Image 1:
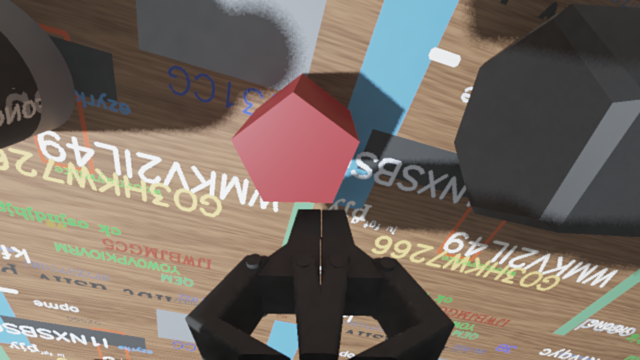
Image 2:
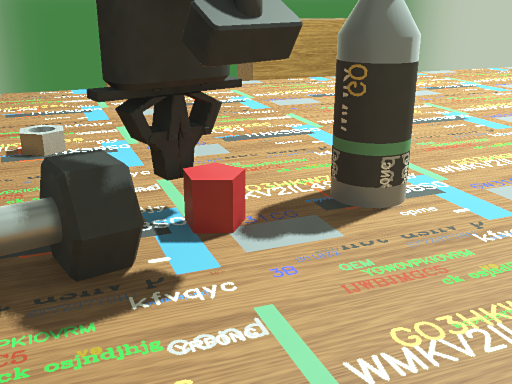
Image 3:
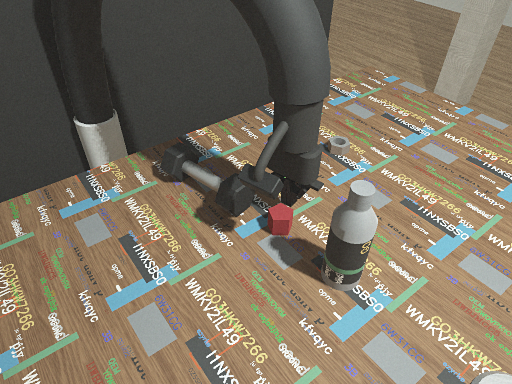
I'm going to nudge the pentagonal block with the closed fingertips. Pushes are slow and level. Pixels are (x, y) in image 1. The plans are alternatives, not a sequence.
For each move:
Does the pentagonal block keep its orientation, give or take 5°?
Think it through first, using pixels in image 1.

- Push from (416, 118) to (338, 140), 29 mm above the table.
Center of mass: (300, 139)
The line of the push goes through the center of mass.
That leaves almost no lever to turn it.
Answer: Yes.

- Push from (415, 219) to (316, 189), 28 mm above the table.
Center of mass: (300, 139)
Looking along the push, its line passes 13 mm left of the center of mass.
Pushing on the left turns it clockwise.
Answer: No.
